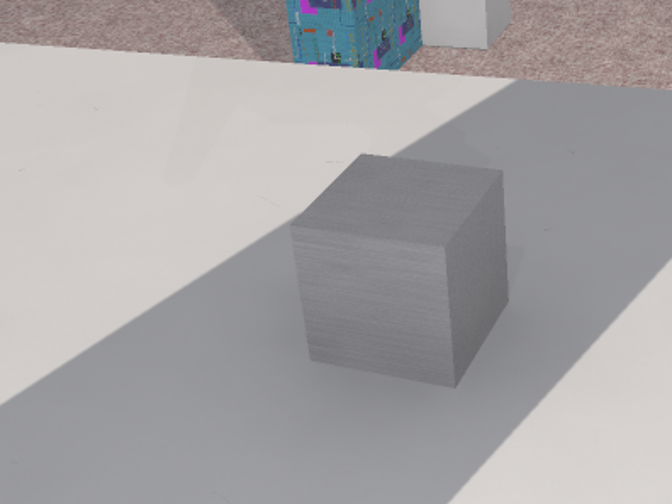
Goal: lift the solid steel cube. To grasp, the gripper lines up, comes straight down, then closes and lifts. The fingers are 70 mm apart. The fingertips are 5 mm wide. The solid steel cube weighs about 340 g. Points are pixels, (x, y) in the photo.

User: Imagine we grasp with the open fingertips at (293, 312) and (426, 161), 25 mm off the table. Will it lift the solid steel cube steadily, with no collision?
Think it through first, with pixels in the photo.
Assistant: Way in: clear.
The fingers overlap it by 10 mm from their tips.
Width at the pads: 34 mm
Once gripped, the pads press on it head-on.
Weight: about 340 g
Center of mass: (406, 265), 10 mm horizontally from the middle of where it's gripped
The pads can hold that.
Answer: Yes
